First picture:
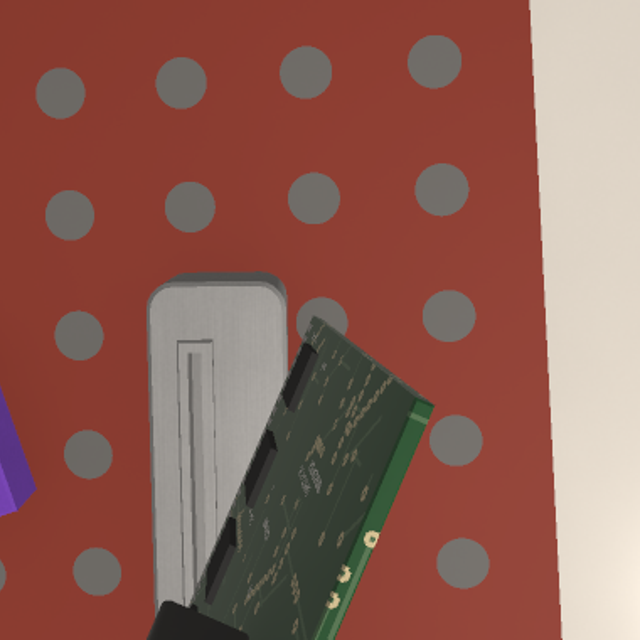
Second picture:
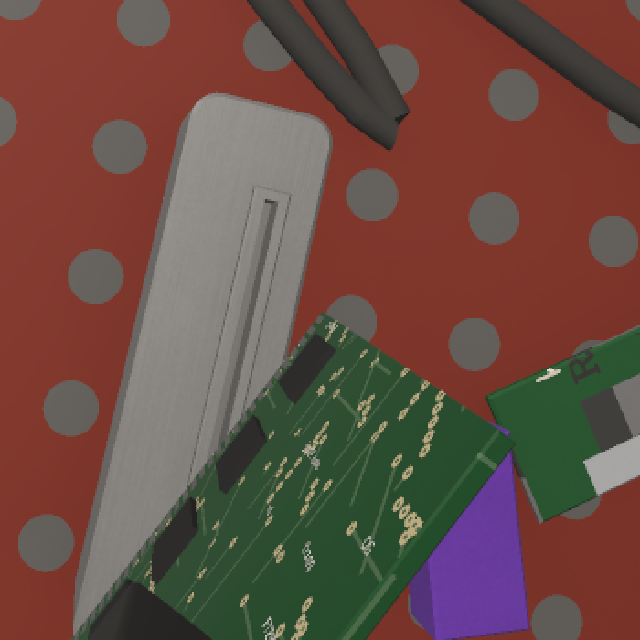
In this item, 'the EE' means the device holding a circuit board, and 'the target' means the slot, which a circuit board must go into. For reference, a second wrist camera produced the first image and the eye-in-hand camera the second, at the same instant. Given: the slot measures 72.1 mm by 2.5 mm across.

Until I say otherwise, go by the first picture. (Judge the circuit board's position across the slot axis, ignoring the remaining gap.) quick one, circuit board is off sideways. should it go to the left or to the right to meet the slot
to the left

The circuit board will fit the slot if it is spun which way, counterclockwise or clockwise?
counterclockwise

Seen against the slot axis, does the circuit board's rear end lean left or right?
Right

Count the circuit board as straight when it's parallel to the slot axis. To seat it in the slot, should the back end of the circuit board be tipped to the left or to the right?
left

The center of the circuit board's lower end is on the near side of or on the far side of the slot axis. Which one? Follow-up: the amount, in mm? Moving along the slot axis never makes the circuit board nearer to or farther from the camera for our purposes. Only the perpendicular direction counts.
Near side, 15.0 mm

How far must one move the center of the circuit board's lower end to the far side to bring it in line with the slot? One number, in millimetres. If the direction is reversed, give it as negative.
15.0

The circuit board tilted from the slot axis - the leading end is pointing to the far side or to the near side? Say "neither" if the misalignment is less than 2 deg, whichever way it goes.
Far side

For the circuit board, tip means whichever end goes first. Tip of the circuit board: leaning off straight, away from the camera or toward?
Away
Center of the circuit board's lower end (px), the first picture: (230, 521)
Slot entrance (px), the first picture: (198, 539)
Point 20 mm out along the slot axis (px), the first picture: (184, 591)
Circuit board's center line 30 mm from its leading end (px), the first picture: (231, 607)
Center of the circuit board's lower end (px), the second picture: (179, 505)
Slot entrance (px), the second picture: (227, 399)
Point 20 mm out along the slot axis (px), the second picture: (248, 423)
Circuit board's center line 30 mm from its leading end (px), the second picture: (181, 597)
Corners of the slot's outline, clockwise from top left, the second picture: (264, 202), (277, 205), (189, 602), (175, 599)
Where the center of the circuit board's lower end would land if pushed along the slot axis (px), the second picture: (165, 465)
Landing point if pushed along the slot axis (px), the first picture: (239, 471)

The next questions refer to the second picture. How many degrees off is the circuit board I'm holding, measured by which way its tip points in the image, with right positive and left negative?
5.5°

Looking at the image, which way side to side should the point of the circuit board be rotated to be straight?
Left
